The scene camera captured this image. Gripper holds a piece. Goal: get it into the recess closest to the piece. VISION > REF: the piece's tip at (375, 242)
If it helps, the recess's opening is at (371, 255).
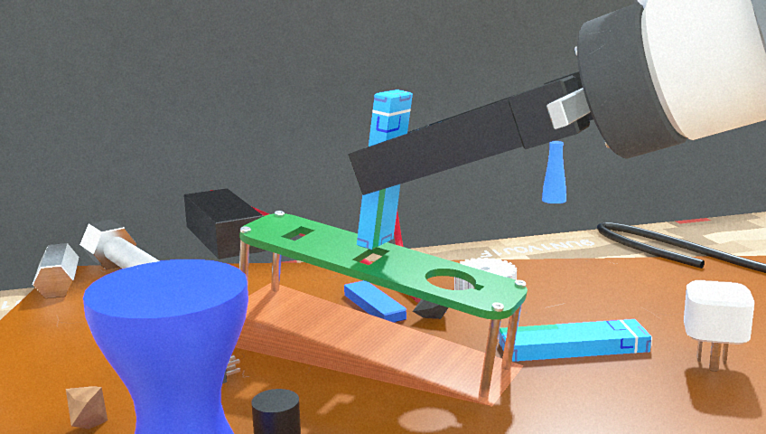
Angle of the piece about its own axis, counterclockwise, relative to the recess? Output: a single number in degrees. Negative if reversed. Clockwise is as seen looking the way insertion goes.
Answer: -1

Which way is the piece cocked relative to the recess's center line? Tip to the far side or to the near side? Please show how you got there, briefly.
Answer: If it were straight, the piece would be seen about 68° from end-on
It's seen about 71° from end-on
Its back end leans 71 - 68 = 3° to the far side, so its tip points to the near side
=> Near side

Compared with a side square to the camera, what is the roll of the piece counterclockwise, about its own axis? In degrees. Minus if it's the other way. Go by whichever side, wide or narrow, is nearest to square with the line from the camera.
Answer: -27

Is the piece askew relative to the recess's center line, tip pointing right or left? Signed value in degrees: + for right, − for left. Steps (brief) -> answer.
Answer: Tip at (375, 242)
50 mm back along its center line: (386, 149)
If it were straight, that would be at (384, 150)
The difference has a component of 2.3 px right
At about 2.0 px/mm, that's 2.3 / 2.0 = 1.2 mm
Its back end leans asin(1.2 / 50) = 1° that way, so its tip points left
=> -1
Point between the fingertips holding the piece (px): (375, 166)
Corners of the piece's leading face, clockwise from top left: (358, 245), (378, 236), (391, 240), (371, 249)
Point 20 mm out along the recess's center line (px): (374, 219)
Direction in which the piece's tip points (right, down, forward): [-0.12, 0.95, 0.30]
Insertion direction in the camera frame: [-0.10, 0.93, 0.35]
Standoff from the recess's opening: 6.9 mm
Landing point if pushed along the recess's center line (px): (373, 255)
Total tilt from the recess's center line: 3°
